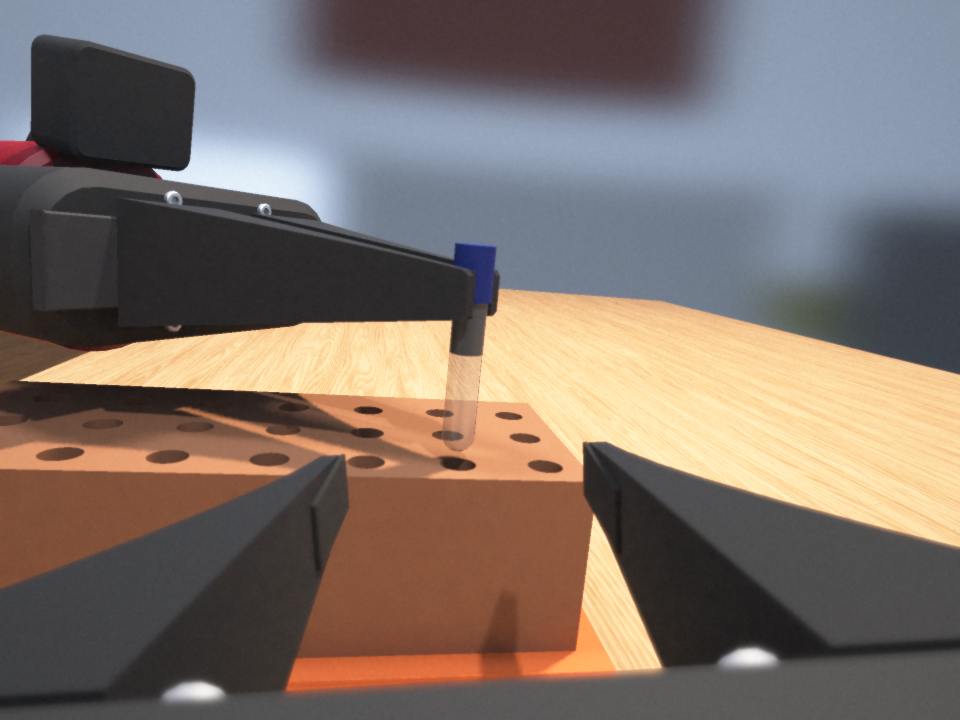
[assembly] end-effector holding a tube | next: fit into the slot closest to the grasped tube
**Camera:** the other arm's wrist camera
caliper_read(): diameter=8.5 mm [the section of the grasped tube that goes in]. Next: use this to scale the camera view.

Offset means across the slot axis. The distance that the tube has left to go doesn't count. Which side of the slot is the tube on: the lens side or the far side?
the far side
